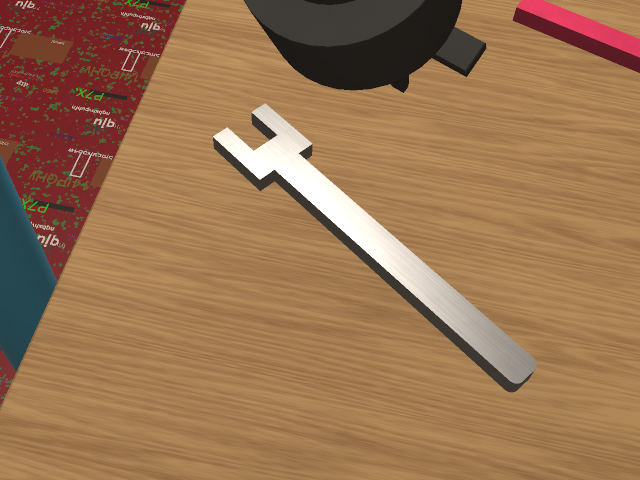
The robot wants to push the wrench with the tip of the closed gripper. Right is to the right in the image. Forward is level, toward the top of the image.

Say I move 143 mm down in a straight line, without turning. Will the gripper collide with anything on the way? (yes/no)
yes
